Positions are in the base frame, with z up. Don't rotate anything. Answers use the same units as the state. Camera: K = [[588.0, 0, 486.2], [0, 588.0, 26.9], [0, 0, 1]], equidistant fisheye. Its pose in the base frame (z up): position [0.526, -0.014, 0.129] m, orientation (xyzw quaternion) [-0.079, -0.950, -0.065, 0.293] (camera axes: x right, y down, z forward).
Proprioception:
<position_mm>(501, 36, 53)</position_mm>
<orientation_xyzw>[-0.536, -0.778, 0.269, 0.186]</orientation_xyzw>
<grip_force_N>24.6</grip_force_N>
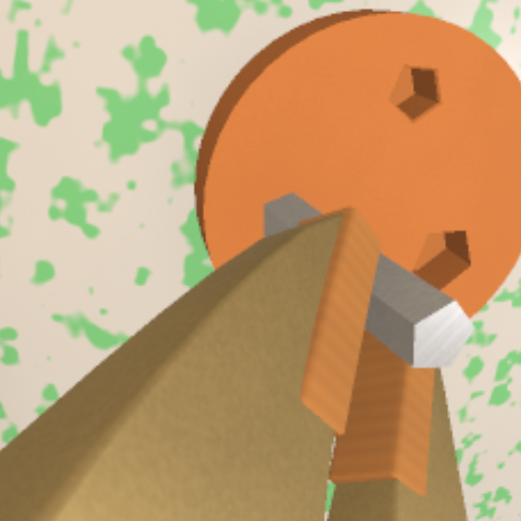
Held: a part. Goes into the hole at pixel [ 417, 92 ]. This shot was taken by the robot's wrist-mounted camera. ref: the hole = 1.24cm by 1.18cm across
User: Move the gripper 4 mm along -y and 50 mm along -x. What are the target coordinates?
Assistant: (451, 32, 53)

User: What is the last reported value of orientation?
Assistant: [-0.536, -0.778, 0.269, 0.186]
